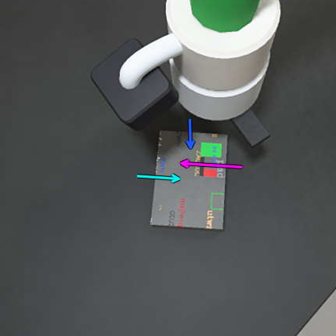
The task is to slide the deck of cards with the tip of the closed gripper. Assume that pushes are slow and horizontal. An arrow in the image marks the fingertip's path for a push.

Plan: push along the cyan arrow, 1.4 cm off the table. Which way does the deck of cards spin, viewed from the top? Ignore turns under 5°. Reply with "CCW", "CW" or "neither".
neither
